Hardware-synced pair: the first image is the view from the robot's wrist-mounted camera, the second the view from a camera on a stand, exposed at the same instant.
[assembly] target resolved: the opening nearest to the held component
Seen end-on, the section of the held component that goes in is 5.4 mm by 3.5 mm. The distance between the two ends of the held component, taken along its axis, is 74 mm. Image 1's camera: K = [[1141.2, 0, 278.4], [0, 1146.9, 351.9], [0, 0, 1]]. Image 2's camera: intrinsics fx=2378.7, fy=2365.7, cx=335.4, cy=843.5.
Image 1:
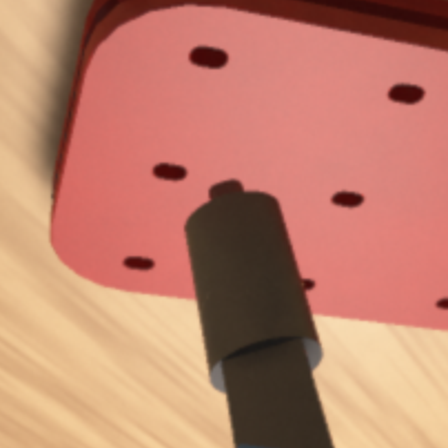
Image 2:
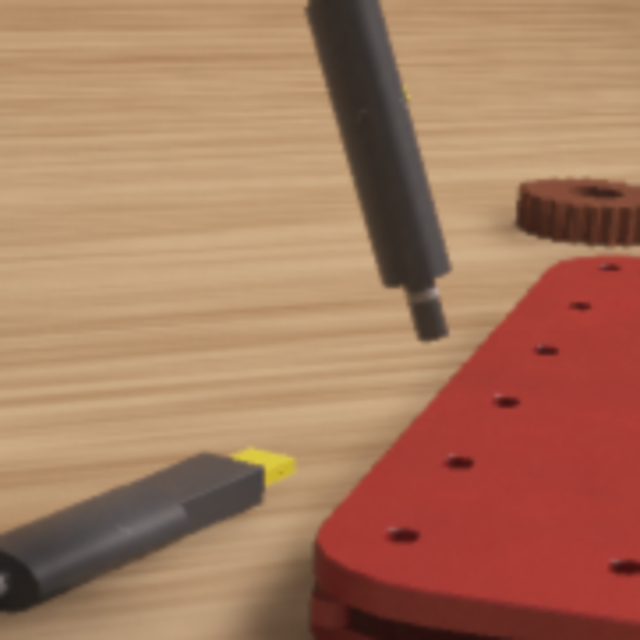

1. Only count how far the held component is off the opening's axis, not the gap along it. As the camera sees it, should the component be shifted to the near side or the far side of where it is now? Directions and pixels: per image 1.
the near side
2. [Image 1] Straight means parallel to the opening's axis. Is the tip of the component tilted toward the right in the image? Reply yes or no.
no
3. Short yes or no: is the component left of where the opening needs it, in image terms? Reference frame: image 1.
No
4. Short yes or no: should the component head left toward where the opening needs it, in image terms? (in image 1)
Yes
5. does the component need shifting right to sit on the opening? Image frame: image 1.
no
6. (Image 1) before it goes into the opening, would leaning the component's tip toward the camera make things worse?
no
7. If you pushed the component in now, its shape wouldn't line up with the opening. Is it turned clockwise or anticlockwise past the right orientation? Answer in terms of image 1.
It's turned anticlockwise past it.
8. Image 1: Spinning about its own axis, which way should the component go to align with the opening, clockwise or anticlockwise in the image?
It should go clockwise.
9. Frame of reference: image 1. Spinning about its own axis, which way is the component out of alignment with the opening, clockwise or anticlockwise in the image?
It's out anticlockwise.
